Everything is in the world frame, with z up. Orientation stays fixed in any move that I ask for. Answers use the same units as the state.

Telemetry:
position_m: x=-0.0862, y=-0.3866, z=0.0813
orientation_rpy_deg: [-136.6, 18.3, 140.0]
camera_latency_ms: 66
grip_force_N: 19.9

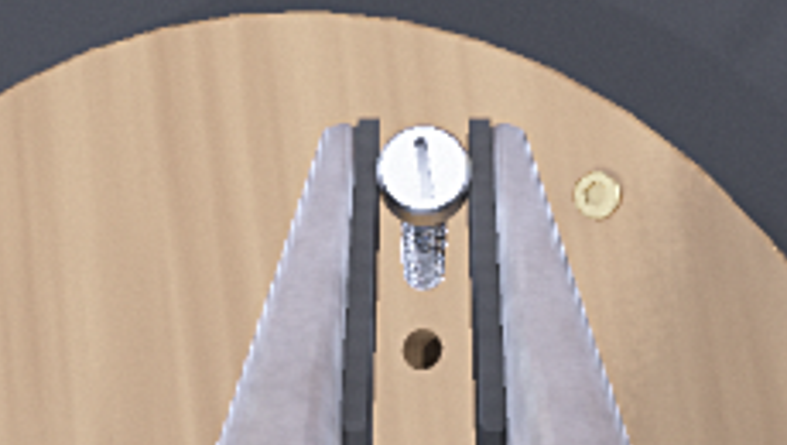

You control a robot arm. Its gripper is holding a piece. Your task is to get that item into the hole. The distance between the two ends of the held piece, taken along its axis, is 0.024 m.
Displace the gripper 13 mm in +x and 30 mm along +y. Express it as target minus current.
x=0.0130, y=0.0300, z=0.0000
